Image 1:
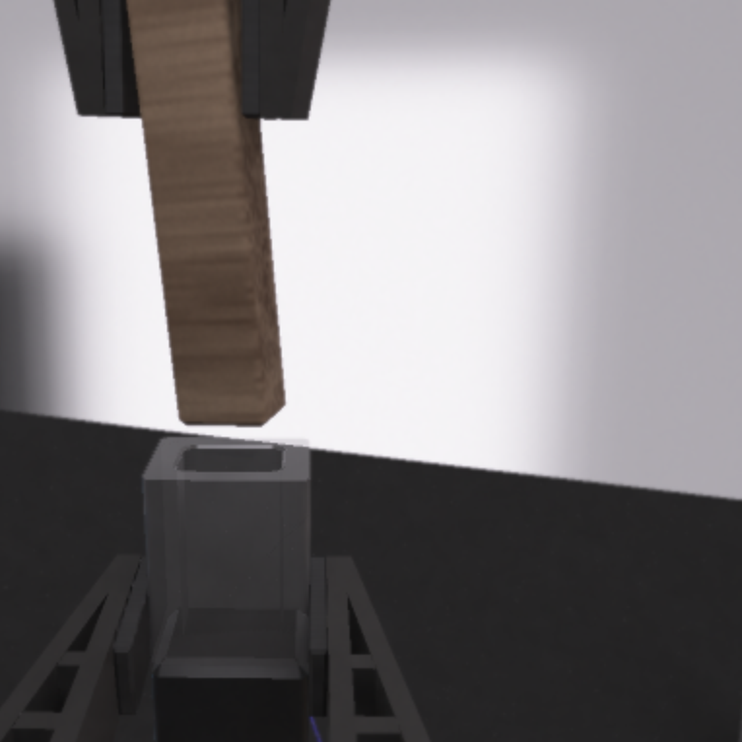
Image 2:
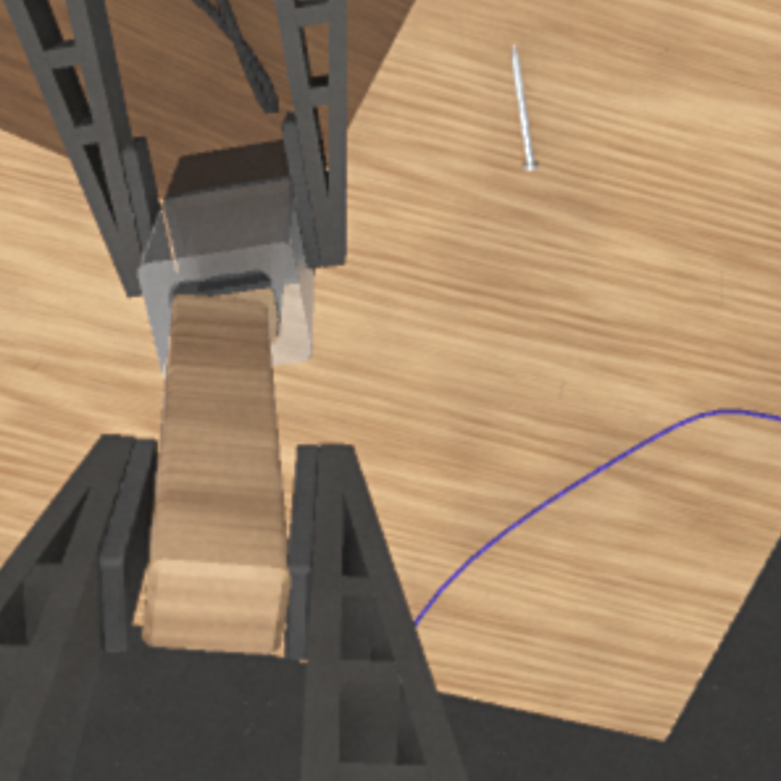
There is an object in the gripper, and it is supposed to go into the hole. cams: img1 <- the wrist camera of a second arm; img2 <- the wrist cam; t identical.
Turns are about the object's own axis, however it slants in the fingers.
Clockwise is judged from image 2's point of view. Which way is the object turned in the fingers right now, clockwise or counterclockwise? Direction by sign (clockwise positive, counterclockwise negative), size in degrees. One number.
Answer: 6
